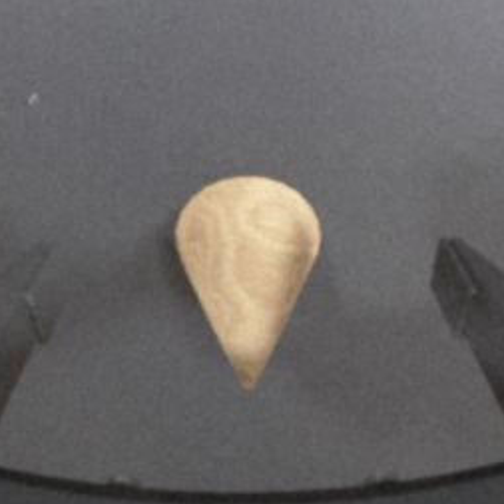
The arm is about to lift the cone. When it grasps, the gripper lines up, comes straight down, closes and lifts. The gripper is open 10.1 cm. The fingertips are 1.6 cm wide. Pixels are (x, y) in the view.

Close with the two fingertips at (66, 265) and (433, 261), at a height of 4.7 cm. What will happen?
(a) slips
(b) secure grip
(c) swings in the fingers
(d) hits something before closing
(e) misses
e
